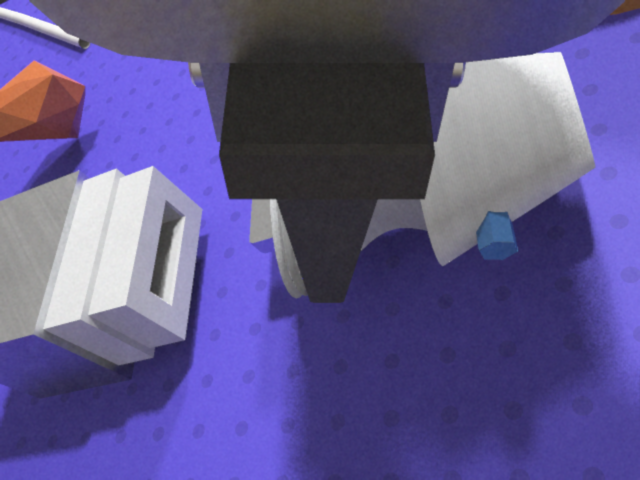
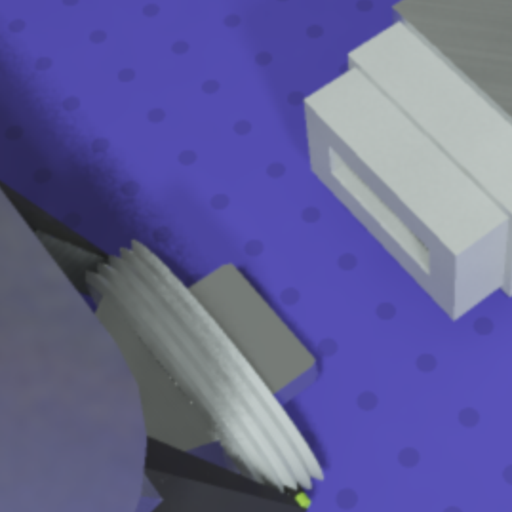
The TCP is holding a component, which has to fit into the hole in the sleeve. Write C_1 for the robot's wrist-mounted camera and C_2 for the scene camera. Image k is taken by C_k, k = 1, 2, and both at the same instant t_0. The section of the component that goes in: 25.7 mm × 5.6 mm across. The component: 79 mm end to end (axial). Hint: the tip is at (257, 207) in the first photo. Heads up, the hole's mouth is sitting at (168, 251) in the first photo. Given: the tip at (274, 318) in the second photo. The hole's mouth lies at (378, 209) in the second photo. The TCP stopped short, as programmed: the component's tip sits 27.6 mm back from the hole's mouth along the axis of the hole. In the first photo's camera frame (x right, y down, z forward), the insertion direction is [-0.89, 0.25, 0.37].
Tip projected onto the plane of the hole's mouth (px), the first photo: (171, 233)
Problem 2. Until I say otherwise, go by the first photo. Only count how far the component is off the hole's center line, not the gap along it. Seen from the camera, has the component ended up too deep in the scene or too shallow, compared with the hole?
Too deep
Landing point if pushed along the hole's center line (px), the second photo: (398, 231)
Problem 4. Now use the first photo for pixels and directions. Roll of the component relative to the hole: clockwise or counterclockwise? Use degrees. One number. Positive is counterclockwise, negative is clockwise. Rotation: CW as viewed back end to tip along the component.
+1
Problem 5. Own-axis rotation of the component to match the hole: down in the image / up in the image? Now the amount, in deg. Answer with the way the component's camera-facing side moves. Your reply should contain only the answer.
Up, 1°
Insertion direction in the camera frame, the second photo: [0.78, -0.50, 0.38]
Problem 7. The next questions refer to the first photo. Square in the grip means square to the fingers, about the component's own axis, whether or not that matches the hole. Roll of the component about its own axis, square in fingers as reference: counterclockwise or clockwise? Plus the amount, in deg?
0°
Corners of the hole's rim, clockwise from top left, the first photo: (166, 202), (184, 216), (170, 303), (151, 290)
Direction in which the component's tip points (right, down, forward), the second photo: [0.78, -0.50, 0.38]
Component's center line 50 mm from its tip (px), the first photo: (444, 148)
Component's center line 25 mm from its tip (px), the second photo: (152, 403)
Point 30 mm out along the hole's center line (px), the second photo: (243, 302)
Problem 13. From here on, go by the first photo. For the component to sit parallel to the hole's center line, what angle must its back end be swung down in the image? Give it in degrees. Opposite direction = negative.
0
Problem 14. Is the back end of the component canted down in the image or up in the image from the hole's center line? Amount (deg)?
0°
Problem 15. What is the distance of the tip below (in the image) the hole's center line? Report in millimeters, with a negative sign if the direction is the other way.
-4.3
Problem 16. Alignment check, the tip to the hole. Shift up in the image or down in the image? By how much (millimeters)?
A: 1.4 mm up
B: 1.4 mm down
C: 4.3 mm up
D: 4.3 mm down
D
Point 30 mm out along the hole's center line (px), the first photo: (263, 222)
